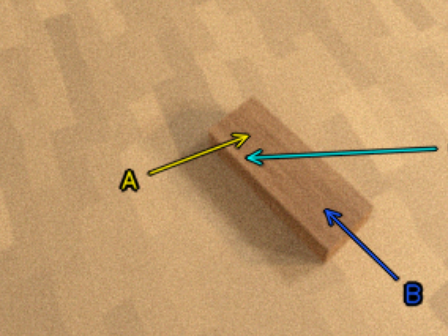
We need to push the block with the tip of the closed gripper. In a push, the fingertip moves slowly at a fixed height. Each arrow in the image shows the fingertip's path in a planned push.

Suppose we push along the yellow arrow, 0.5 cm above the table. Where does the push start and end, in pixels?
From (149, 173) to (247, 136)

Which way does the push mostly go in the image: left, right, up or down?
right

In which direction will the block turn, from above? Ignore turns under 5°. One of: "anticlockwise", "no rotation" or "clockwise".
clockwise
